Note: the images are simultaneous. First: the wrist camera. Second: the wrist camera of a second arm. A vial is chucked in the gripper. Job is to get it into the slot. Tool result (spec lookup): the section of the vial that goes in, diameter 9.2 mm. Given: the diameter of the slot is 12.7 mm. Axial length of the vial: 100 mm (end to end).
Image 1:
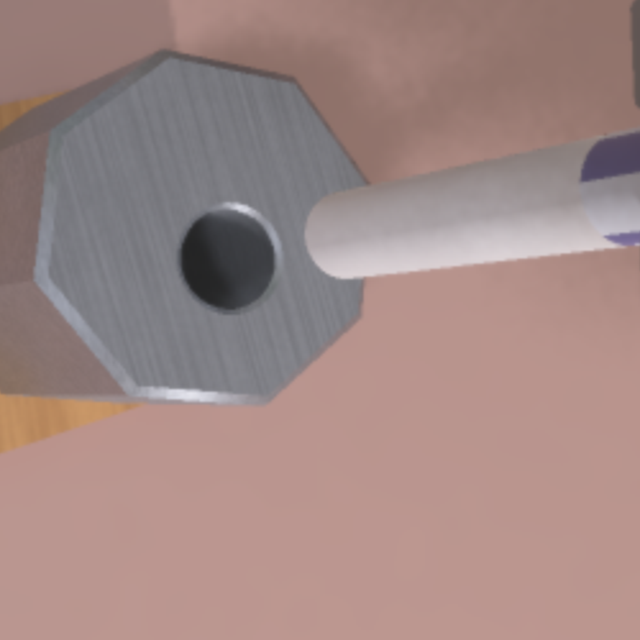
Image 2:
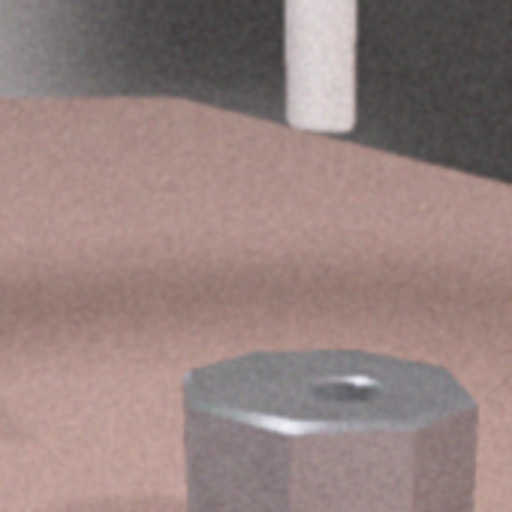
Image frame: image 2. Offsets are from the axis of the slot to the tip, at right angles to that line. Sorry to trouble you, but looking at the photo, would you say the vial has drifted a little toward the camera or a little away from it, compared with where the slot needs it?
toward
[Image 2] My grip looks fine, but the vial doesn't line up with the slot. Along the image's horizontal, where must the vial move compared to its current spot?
To the right of it.
